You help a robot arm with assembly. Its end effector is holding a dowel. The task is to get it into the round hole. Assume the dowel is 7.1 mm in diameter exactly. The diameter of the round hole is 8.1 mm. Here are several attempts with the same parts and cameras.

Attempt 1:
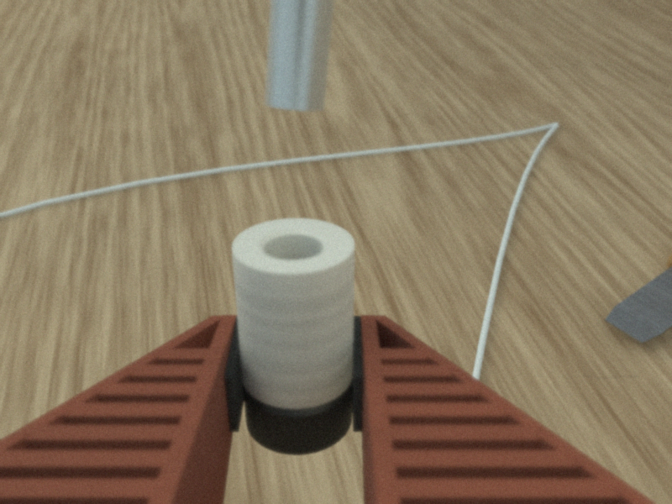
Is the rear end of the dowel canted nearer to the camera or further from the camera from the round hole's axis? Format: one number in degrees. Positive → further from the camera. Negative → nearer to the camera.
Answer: 9
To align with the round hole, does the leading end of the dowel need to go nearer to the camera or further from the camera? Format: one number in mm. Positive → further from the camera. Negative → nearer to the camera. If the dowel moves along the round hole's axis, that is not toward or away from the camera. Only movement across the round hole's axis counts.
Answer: 3.6
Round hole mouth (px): (293, 243)

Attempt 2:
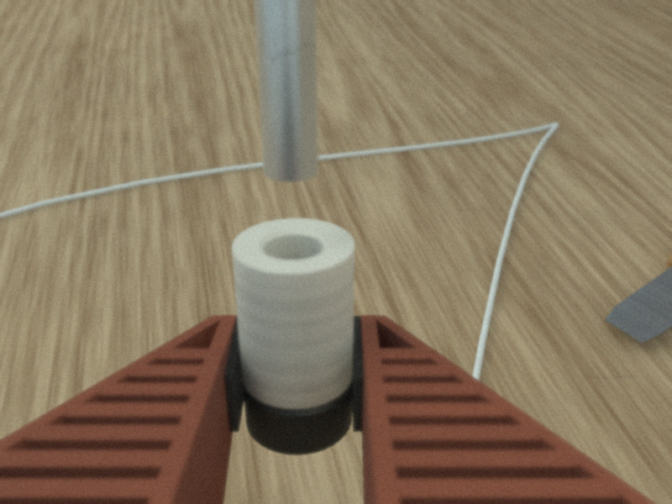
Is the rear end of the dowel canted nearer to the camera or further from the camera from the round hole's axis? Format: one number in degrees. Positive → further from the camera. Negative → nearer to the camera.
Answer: 0
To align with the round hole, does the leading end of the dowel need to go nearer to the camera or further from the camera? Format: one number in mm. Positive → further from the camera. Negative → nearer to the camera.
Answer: 0.0
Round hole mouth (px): (293, 243)

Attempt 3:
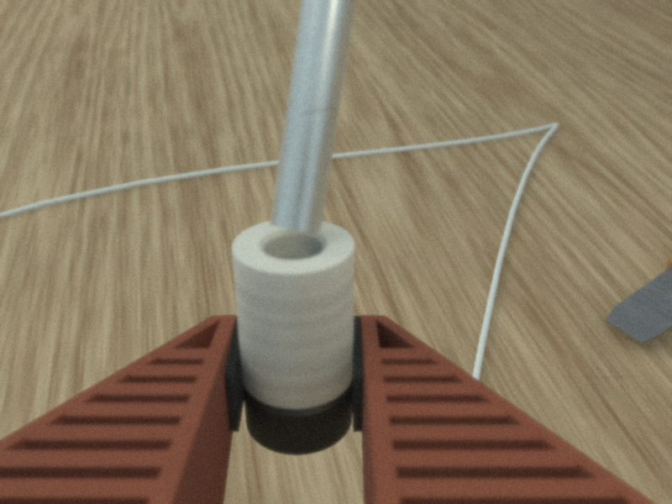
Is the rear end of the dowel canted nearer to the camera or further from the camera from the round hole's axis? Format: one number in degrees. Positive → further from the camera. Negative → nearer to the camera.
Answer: 22
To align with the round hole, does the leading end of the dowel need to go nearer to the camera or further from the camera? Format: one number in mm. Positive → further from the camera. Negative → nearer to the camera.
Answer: -1.7
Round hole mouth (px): (293, 243)

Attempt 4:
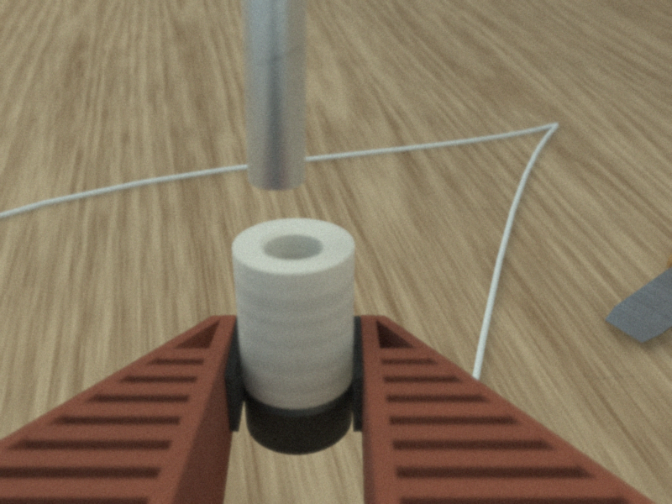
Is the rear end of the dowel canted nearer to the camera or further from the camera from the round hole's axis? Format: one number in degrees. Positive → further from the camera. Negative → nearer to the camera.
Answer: -3
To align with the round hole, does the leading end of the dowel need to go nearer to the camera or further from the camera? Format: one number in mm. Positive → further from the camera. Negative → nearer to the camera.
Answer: 3.6
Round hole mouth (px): (293, 243)

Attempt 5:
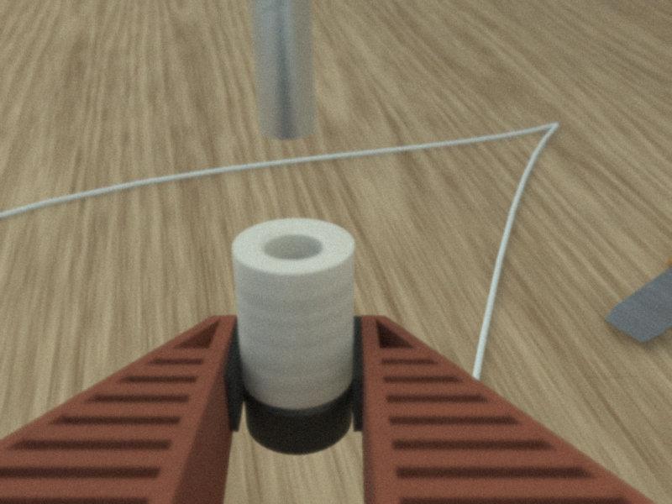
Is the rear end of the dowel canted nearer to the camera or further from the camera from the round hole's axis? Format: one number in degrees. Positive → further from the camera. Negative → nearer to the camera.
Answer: -4
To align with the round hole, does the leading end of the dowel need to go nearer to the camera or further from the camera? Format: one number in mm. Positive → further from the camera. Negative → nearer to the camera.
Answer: 0.1
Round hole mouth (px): (293, 243)
